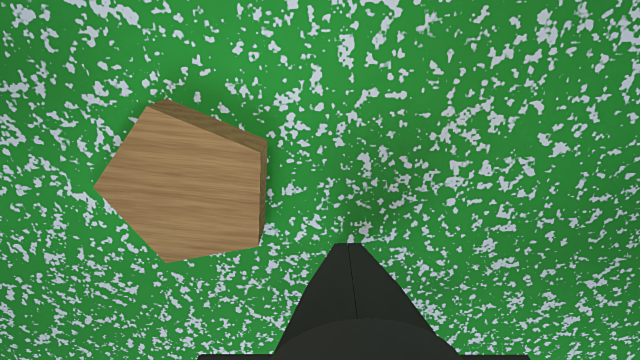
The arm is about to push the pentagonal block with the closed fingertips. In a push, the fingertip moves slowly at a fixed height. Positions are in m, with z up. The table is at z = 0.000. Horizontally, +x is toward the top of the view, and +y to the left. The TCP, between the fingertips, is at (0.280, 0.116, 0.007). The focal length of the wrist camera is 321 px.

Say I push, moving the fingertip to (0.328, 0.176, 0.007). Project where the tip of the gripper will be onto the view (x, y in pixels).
(201, 150)

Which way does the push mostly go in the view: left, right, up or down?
left

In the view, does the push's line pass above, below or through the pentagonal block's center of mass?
Above it

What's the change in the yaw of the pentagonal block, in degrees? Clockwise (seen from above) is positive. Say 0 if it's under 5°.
-28
